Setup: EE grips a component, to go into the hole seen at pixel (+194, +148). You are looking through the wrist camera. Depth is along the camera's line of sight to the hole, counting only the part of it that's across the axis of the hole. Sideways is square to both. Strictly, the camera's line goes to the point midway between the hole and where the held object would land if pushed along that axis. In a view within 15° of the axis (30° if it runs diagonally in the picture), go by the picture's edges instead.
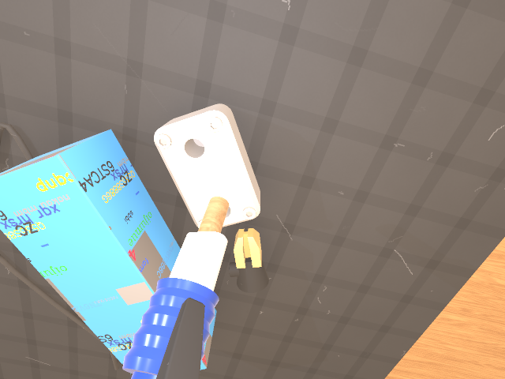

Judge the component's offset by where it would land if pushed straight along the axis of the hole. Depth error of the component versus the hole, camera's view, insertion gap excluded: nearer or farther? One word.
farther

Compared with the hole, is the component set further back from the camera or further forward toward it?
Further back

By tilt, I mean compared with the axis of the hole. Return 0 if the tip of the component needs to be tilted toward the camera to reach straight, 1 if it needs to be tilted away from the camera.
1

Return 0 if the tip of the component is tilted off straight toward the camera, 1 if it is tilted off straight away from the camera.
0

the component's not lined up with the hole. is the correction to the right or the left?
to the left

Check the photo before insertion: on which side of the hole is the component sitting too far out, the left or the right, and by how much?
The right, 18.5 mm
